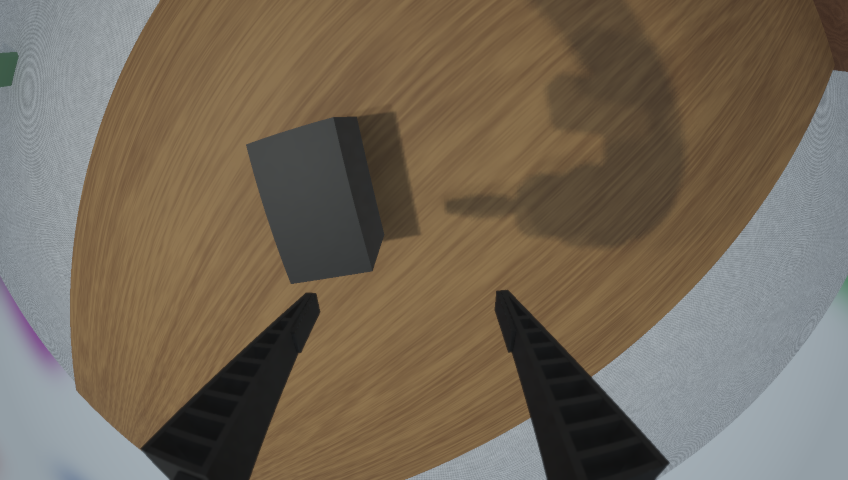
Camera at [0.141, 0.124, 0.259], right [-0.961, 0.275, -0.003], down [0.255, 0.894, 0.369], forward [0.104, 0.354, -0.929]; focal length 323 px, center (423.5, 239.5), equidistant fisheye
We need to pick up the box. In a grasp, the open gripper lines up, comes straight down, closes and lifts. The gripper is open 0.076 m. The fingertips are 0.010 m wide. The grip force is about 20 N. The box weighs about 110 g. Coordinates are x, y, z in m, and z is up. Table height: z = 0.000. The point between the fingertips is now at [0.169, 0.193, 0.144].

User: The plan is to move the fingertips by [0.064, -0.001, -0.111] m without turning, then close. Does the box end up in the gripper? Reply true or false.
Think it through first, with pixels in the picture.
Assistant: Open fingertips: [290, 241] and [382, 239]
Their height above the table: 0.033 m
Way in: clear.
The fingers overlap it by 0.036 m from their tips.
Width at the pads: 0.063 m
Once gripped, the pads press on it about 10° from head-on.
Weight: about 110 g
Center of mass: [322, 195], 0.037 m horizontally from the middle of where it's gripped
The pads can hold that.
Answer: true
